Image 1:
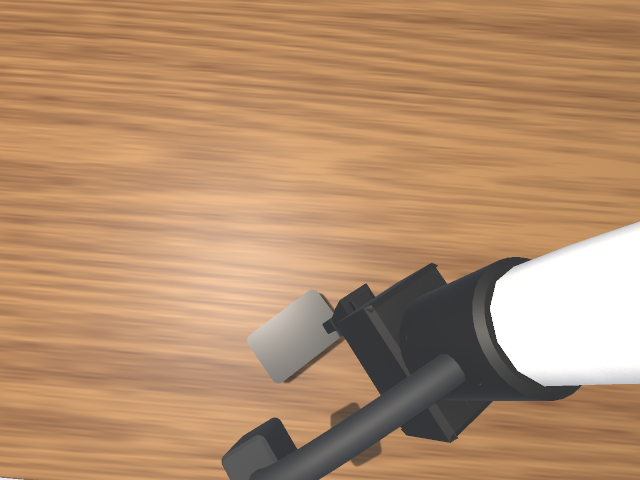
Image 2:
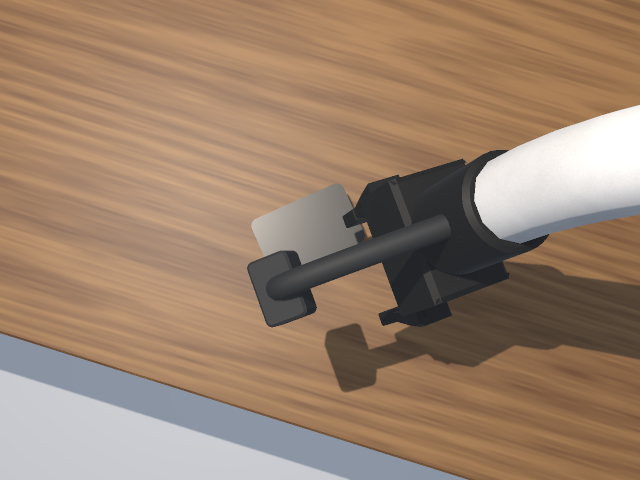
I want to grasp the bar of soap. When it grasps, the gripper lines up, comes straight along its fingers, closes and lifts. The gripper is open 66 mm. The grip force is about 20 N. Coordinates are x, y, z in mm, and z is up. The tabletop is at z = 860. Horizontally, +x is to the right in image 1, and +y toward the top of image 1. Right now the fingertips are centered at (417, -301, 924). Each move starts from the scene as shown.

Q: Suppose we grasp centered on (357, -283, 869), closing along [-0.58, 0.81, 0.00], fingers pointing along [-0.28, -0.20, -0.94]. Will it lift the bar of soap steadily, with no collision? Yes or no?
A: Yes

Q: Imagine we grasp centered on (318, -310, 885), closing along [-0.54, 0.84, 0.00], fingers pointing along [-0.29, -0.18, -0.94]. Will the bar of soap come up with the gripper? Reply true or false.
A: false

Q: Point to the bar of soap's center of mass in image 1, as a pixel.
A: (296, 334)

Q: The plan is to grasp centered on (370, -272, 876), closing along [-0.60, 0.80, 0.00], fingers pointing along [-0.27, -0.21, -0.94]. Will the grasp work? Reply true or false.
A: true

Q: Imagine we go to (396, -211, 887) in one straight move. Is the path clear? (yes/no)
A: yes

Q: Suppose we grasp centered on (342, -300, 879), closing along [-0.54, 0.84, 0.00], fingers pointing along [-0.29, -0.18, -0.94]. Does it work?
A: Yes

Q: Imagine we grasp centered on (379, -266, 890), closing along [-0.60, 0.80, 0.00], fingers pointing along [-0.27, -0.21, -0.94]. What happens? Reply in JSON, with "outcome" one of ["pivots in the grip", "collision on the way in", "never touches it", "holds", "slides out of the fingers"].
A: {"outcome": "never touches it"}

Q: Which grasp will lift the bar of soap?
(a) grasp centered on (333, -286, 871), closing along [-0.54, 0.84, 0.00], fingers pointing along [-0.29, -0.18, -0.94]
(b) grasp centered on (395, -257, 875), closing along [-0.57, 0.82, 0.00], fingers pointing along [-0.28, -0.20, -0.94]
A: (b)

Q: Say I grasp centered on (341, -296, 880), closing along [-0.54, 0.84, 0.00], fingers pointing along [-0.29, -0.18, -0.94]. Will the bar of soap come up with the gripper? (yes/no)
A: yes

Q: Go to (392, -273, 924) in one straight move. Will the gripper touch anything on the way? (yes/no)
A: no

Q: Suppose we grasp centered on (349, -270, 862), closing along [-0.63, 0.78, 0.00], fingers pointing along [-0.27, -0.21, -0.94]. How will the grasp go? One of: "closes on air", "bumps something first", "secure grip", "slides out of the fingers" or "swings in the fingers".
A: bumps something first

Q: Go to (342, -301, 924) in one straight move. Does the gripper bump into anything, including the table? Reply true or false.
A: false

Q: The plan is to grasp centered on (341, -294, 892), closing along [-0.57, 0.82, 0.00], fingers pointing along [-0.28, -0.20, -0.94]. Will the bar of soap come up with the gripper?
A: No
